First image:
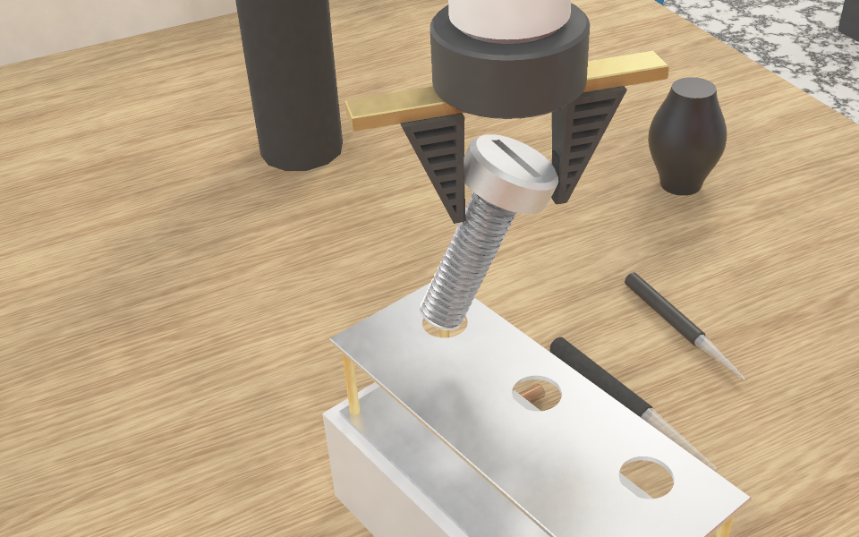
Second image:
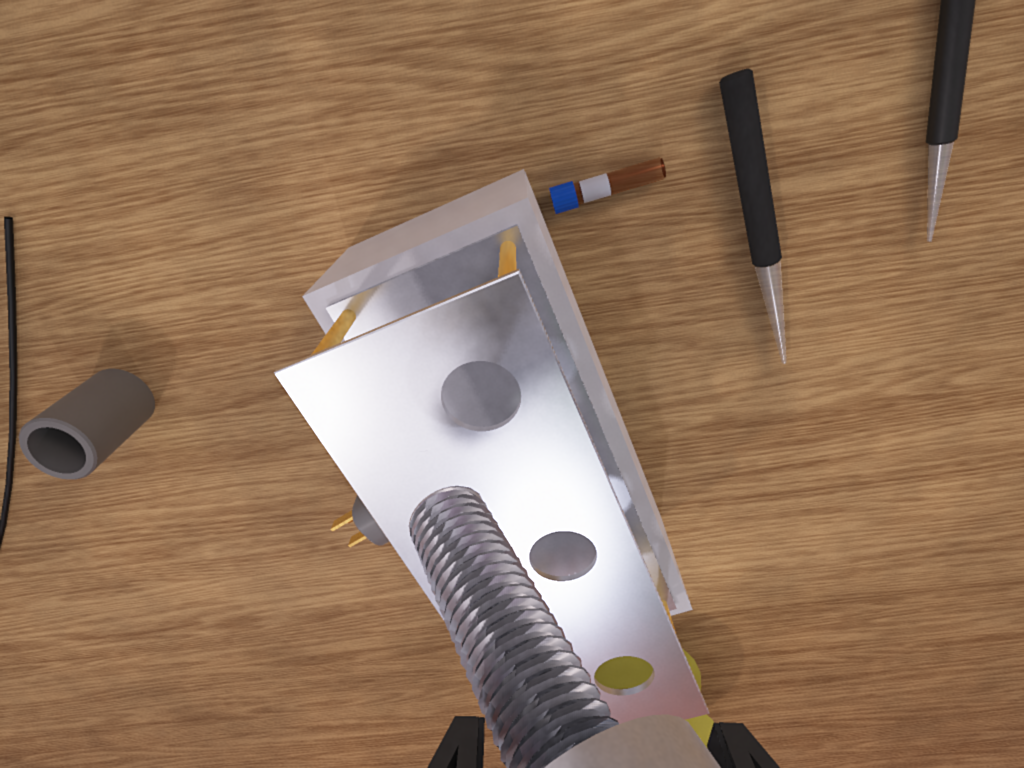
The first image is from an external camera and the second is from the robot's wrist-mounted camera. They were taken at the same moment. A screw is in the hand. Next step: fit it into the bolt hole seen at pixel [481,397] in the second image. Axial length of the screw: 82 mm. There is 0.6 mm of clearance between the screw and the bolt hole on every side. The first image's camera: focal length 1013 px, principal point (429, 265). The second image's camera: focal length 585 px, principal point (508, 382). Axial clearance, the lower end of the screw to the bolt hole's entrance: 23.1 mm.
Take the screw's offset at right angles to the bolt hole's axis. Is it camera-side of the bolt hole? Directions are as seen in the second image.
No.

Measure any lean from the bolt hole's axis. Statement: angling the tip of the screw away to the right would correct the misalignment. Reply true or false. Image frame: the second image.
true

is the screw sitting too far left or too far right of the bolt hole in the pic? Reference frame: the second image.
too far left

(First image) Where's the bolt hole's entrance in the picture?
(444, 322)

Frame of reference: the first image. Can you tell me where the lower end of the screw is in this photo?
(439, 316)

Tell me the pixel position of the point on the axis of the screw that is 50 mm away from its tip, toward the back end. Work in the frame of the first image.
(484, 223)

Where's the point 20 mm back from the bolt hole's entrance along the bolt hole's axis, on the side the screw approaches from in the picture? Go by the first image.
(443, 289)

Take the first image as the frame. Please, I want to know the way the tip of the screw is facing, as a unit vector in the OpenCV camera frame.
[-0.36, 0.78, 0.51]

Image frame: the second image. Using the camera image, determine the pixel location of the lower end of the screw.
(446, 516)

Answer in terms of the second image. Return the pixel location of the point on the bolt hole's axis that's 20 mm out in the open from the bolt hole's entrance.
(477, 439)

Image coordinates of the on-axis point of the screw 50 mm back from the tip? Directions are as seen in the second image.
(537, 696)

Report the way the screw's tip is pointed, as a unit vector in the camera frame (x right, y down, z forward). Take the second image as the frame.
[-0.40, -0.45, 0.80]

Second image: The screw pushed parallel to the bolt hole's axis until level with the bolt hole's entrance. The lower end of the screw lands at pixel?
(454, 461)

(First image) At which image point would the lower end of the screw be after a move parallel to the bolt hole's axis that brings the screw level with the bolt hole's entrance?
(441, 355)

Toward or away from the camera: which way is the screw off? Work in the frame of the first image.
Toward the camera

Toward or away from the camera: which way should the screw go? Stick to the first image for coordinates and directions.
Away from the camera
